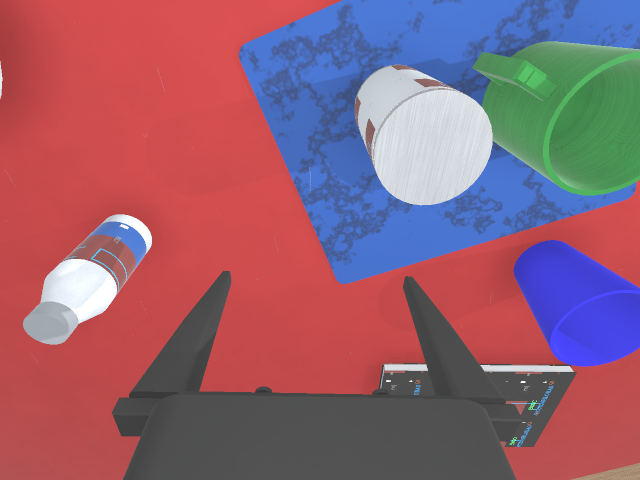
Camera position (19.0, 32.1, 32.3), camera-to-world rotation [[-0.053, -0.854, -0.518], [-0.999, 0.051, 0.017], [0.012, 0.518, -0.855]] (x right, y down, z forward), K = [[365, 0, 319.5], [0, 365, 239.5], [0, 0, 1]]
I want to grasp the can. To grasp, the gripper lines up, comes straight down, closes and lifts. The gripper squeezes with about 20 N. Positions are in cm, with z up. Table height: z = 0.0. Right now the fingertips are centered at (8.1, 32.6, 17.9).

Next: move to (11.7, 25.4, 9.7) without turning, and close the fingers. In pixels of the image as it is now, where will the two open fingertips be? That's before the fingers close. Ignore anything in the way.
(360, 144) and (494, 150)

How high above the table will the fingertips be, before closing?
9.7 cm

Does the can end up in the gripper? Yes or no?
Yes

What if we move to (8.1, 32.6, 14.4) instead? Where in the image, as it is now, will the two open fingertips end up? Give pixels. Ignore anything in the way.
(243, 238) and (391, 243)

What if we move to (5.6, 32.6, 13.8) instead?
(251, 267) and (387, 271)
